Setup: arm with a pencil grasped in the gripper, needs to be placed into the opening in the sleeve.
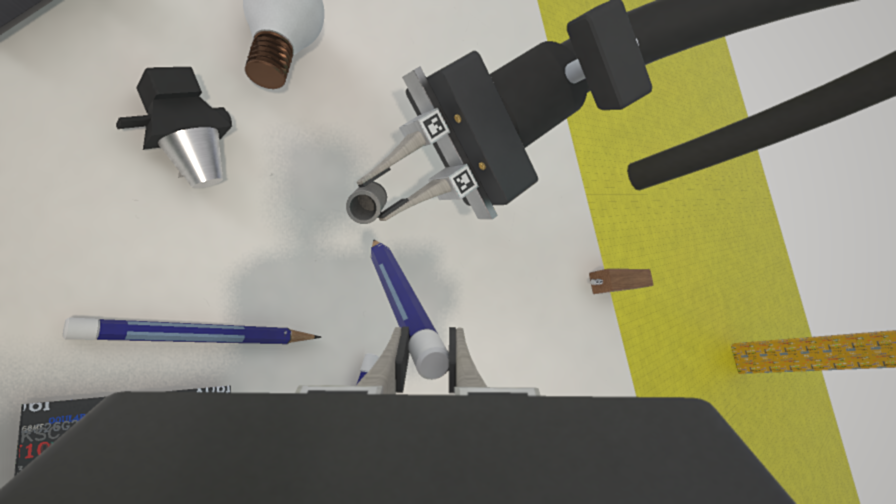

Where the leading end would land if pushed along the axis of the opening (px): (384, 221)
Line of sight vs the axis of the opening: 16°
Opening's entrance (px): (363, 207)
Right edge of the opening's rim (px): (376, 207)
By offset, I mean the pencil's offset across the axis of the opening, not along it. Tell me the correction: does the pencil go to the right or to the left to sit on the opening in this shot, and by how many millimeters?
To the left, 12 millimeters
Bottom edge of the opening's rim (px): (363, 220)
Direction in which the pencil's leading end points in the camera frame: [-0.27, -0.28, 0.92]
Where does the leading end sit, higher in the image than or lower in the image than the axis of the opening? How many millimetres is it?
Lower, 9 mm
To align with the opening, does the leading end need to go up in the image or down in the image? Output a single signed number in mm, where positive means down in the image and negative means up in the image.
-9
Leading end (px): (374, 240)
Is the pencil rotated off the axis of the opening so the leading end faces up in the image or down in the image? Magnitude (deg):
Down, 1°
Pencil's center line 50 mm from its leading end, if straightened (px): (356, 272)
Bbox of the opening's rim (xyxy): [349, 194, 376, 220]
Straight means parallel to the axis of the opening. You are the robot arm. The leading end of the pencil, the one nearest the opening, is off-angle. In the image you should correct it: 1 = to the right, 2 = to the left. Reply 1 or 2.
1
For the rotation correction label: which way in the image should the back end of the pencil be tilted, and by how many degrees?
Left, 16°
